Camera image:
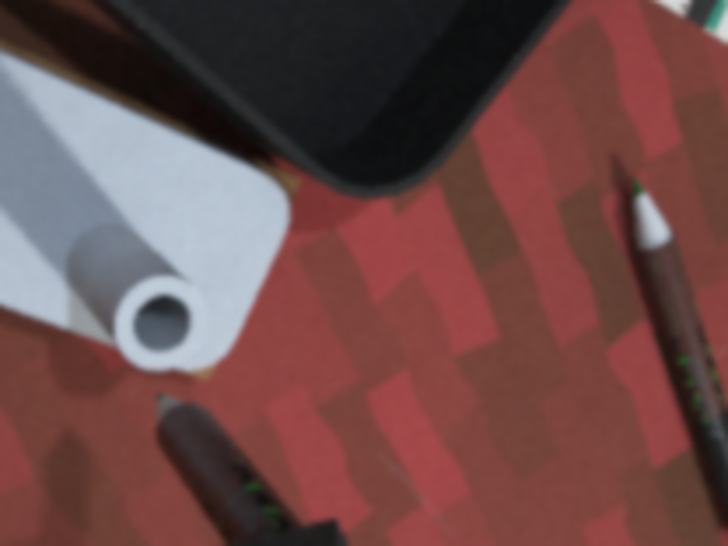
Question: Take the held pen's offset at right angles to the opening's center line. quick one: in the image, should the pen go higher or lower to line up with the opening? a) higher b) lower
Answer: a

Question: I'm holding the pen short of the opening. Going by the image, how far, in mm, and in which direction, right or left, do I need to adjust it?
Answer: 6 mm, right

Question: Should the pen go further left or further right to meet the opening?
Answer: right

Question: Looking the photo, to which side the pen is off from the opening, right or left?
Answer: Left

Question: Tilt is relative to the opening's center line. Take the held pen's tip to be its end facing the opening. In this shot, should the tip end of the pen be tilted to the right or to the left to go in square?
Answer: It should be tilted to the left.

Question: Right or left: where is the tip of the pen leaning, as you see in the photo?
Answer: right

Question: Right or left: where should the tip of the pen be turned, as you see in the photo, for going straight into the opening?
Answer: left
